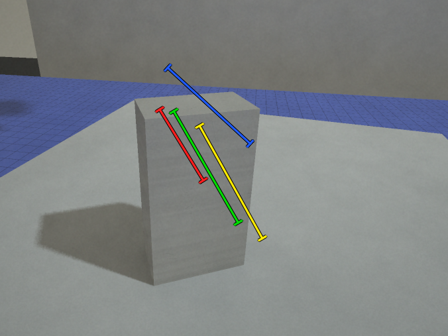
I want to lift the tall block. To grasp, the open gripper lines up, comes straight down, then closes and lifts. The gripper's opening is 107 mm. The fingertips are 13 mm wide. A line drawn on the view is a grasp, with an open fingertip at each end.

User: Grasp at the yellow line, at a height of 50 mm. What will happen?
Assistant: It's held firmly, and lifts cleanly.
